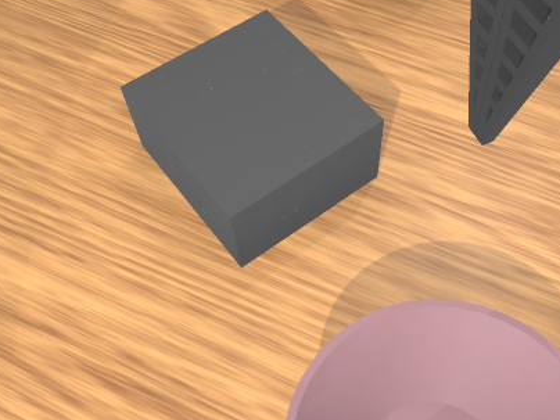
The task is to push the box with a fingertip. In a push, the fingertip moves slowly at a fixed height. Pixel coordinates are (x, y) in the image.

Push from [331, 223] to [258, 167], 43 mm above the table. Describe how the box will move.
It slides, and turns clockwise by about 10° (seen from above).
